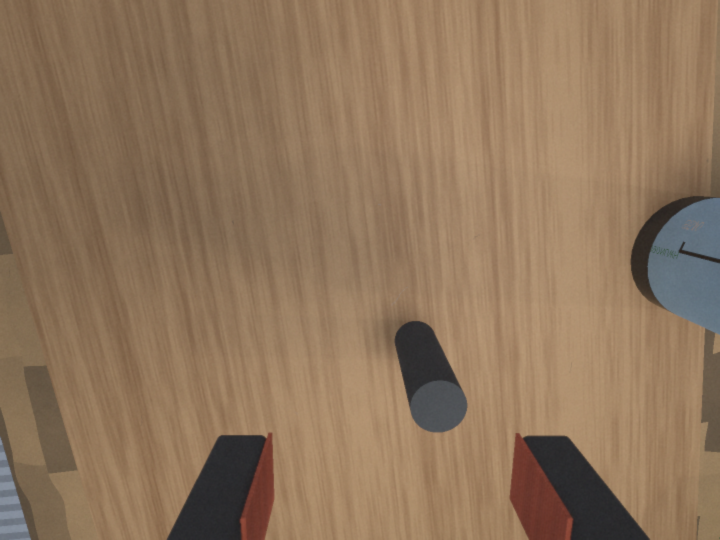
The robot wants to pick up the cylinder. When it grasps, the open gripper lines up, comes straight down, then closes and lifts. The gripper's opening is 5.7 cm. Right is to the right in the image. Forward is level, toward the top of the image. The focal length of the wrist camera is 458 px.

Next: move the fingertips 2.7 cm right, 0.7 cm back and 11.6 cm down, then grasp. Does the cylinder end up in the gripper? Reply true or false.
false
